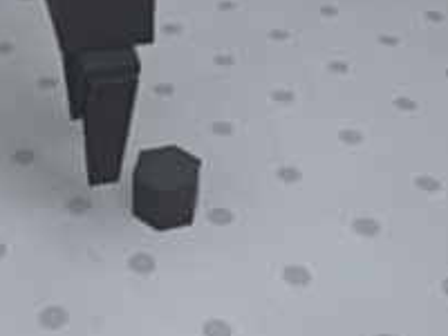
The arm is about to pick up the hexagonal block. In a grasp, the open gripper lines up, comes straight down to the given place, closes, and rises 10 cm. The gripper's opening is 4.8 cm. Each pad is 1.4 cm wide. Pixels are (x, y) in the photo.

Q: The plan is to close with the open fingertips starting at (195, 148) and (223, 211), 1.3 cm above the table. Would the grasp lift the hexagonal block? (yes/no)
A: no
